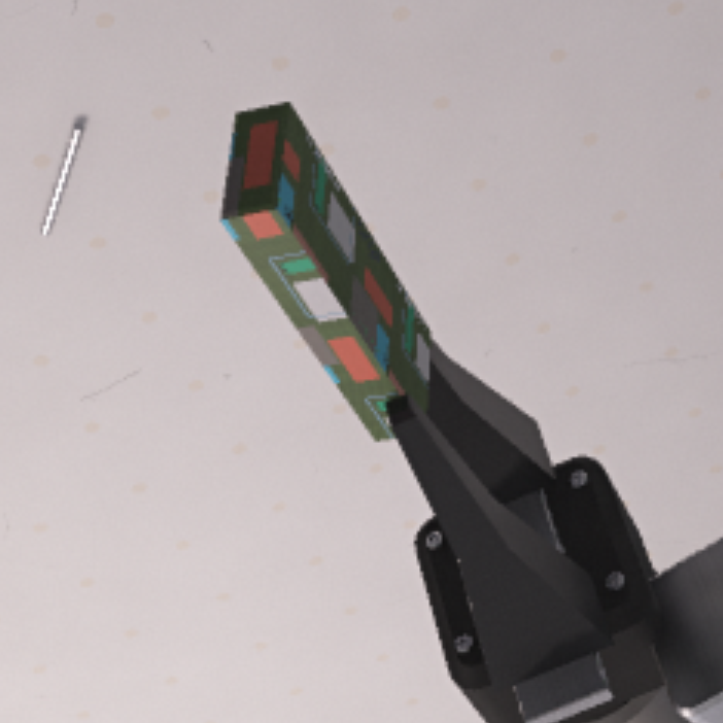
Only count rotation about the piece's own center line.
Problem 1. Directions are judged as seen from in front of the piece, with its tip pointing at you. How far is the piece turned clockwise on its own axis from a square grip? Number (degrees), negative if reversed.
17
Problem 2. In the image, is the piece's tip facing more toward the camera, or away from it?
toward
